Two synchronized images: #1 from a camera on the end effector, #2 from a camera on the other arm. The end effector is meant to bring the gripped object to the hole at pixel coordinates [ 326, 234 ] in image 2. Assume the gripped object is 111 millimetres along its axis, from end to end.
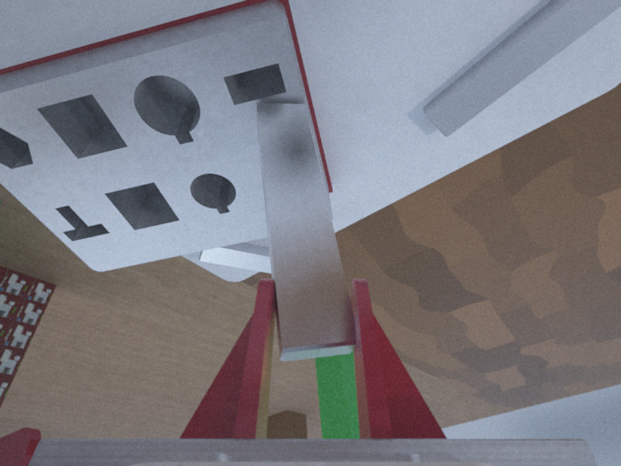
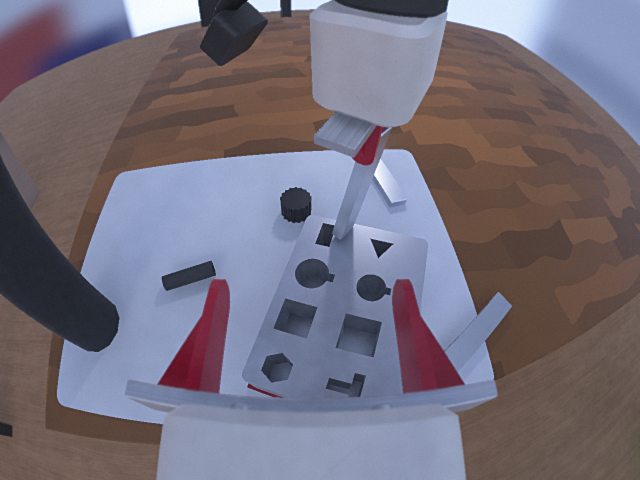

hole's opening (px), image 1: (255, 84)
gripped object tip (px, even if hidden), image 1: (280, 111)
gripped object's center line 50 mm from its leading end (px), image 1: (293, 192)
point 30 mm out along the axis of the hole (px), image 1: (251, 117)
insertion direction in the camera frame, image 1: [-0.07, -0.70, 0.71]
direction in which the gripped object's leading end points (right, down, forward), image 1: [-0.15, -0.81, 0.57]
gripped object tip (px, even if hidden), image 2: (342, 230)
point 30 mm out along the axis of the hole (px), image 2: (325, 212)
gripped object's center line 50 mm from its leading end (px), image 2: (356, 192)
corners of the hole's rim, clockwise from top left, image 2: (322, 222), (336, 225), (329, 247), (315, 243)
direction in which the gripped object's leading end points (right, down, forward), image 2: [-0.14, 0.57, 0.81]
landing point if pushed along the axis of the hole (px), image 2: (342, 231)
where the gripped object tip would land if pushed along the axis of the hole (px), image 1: (279, 109)

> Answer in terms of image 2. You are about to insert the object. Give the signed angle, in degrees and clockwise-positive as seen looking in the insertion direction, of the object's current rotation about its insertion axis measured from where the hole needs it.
+19°

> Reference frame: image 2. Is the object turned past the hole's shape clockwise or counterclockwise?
clockwise

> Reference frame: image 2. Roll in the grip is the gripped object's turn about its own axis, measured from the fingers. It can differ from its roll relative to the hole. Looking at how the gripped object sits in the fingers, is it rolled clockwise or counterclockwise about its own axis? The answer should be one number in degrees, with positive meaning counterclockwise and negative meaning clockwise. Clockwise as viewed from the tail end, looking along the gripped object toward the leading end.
-8

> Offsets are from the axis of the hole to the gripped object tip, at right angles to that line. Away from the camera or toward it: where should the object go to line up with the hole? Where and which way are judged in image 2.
Toward it

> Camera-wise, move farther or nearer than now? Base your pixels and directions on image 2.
Nearer

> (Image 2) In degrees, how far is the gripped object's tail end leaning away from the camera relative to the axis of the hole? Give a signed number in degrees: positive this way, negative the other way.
0

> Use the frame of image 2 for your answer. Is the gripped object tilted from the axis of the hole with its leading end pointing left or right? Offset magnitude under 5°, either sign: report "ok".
left

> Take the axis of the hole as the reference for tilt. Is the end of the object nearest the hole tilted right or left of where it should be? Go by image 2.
left

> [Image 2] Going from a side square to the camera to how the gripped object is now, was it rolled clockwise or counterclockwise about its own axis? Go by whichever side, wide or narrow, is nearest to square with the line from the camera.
clockwise

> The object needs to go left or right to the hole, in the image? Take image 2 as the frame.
Left
